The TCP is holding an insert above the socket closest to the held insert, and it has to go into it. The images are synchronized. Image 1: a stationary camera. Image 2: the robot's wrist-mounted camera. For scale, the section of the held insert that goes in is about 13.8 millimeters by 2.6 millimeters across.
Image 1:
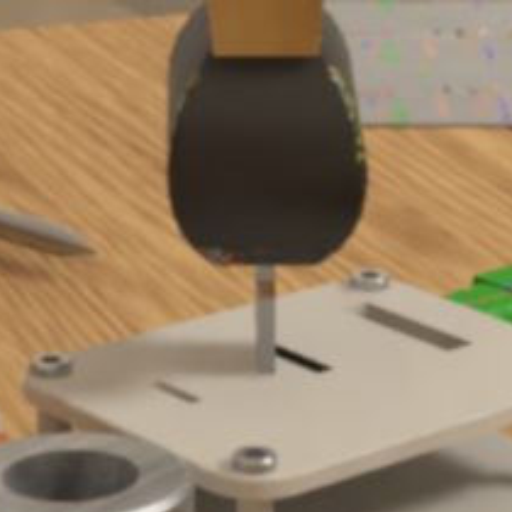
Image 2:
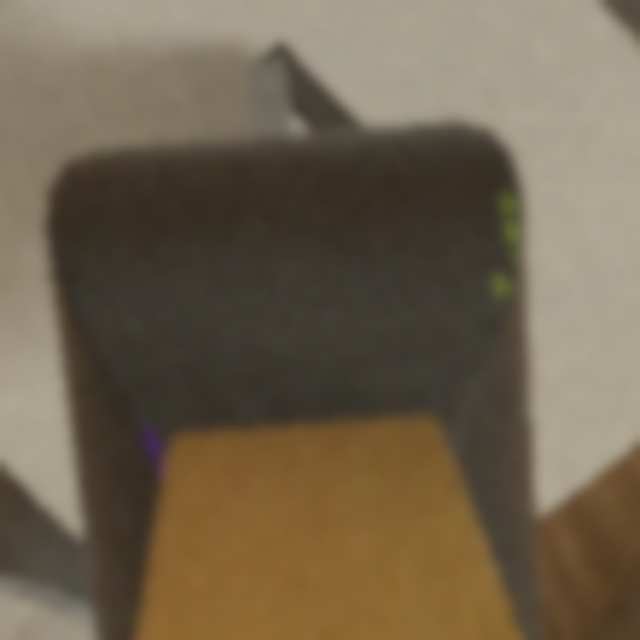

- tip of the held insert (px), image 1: (265, 354)
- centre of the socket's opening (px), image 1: (294, 357)
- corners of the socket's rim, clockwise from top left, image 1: (255, 347), (271, 342), (334, 368), (317, 373)
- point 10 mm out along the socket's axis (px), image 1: (294, 293)
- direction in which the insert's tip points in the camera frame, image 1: [-0.03, 0.85, 0.52]
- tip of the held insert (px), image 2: (273, 141)
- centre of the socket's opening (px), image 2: (332, 123)
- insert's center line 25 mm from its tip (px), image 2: (292, 345)
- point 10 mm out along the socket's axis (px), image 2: (341, 182)
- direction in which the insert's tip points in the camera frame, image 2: [0.02, -0.43, 0.90]
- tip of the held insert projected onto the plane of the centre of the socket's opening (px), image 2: (272, 136)
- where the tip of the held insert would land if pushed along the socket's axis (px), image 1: (265, 359)

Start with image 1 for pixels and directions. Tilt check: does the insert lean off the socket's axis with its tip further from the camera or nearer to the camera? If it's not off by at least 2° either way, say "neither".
further

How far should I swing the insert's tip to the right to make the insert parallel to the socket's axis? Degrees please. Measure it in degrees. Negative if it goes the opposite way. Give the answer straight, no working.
0

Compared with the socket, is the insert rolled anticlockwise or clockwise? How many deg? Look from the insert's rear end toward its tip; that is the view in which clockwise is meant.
37° clockwise

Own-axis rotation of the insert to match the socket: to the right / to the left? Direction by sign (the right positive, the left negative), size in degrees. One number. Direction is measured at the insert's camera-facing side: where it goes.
37

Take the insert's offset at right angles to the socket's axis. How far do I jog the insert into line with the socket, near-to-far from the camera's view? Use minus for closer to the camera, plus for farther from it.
+0.8 mm

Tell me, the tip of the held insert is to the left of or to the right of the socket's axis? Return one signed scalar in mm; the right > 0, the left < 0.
-4.2

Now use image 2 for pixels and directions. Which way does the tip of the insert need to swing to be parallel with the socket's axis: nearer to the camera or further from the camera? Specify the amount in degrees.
7° further

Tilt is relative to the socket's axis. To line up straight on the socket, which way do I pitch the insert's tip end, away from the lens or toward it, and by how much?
Away from the lens, 7°
